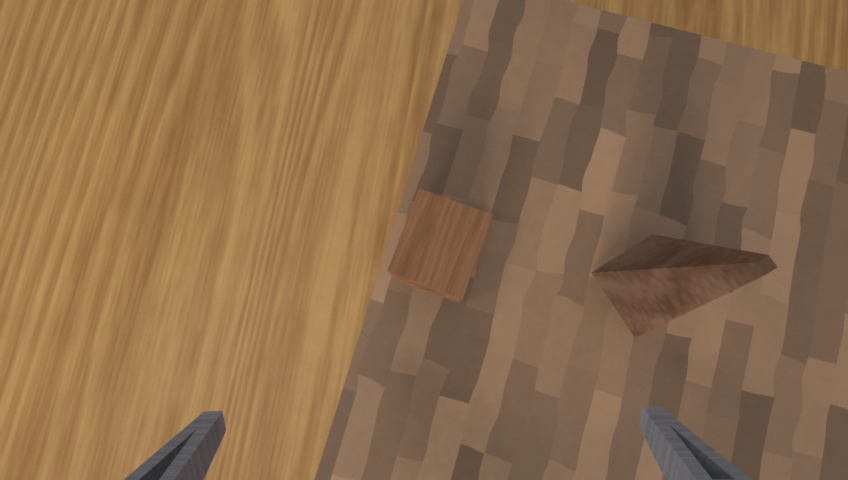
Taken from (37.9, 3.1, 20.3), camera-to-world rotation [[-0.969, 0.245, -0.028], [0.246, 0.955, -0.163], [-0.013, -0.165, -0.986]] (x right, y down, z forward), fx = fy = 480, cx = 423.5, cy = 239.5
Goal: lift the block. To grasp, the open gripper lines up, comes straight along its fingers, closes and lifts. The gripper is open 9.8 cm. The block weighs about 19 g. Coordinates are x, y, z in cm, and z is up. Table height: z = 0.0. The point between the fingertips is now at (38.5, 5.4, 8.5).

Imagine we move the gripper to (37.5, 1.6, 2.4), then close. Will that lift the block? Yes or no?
Yes

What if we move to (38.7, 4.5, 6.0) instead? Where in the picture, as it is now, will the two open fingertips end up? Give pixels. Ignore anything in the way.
(245, 376) and (585, 372)

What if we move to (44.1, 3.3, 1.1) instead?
(153, 365) and (404, 363)

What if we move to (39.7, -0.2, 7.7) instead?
(155, 217) and (517, 212)

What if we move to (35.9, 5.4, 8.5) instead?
(330, 393) and (745, 389)
